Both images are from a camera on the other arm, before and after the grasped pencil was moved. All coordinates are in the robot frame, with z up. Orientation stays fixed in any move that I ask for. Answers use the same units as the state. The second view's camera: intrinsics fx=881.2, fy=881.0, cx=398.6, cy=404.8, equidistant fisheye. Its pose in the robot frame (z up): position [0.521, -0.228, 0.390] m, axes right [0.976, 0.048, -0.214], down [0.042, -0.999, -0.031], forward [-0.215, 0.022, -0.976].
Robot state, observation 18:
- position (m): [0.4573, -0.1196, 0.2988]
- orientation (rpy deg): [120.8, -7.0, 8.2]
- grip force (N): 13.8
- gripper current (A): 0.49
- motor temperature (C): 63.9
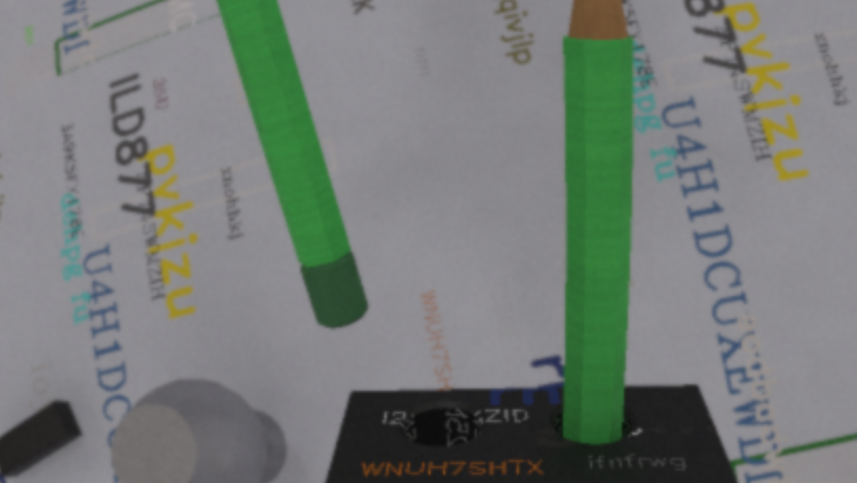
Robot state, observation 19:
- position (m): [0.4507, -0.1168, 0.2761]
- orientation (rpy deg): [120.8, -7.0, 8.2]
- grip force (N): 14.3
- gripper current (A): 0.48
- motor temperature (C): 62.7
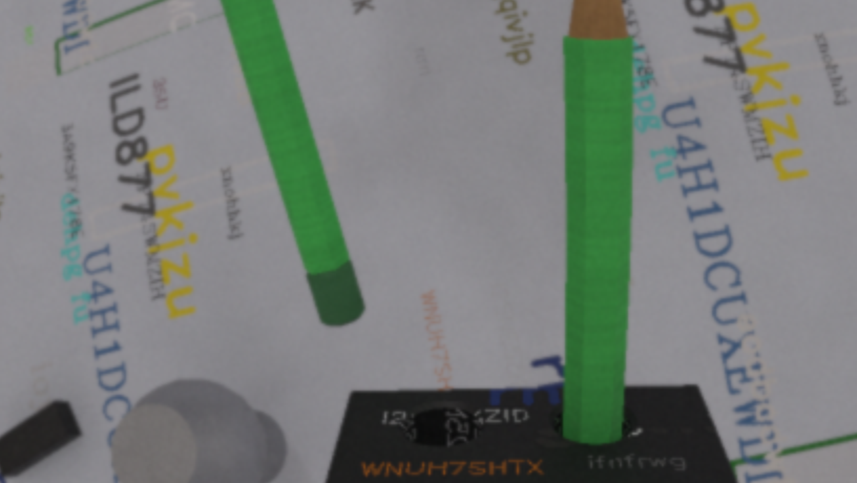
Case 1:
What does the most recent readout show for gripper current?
0.48 A

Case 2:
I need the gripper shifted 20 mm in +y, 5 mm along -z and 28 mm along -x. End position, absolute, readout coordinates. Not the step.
[0.4227, -0.0968, 0.2711]

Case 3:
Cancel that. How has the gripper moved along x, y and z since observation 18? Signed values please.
[-0.0066, 0.0028, -0.0227]
